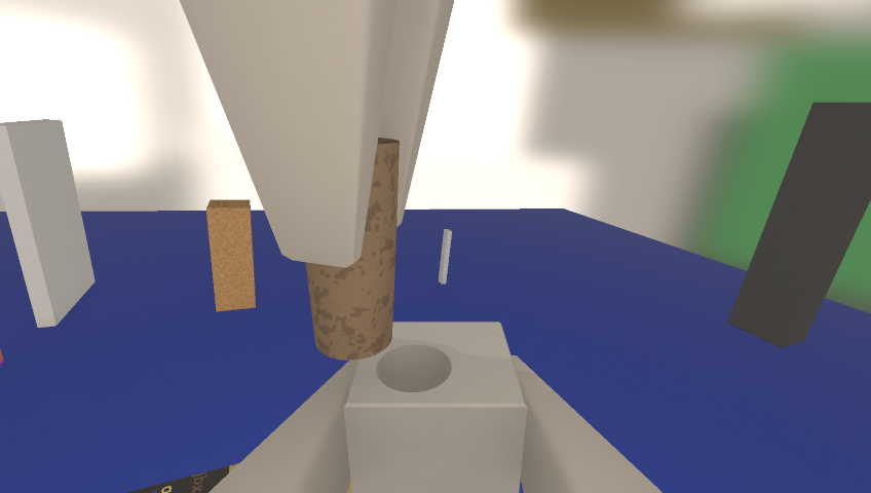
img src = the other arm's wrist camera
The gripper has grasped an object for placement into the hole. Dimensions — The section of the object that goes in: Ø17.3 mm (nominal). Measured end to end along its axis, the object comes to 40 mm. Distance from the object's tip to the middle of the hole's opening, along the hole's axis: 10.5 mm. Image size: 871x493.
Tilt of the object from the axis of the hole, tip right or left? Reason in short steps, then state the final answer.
Tip at (354, 336)
10 mm back along its center line: (353, 294)
If it were straight, that would be at (351, 294)
The difference has a component of 1.9 px right
At about 5.04 px/mm, that's 1.9 / 5.04 = 0.4 mm
Its back end leans asin(0.4 / 10) = 2° that way, so its tip points left
=> left

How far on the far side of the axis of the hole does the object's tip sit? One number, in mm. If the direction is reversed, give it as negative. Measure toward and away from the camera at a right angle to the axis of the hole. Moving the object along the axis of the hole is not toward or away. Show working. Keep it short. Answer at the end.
Tip at (354, 336), hole at (414, 366)
Gap along the axis ≈ 10.5 mm
Pushed straight in, it lands at (358, 377)
Its miss has a component of 5.9 px closer to the camera
Scale that way ≈ 2.81 px/mm
Offset = 5.9 / 2.81 = 2.1 mm
=> -2.1
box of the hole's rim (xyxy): [376, 344, 451, 392]
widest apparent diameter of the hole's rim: 76 px
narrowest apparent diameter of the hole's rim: 48 px
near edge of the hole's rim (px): (418, 392)
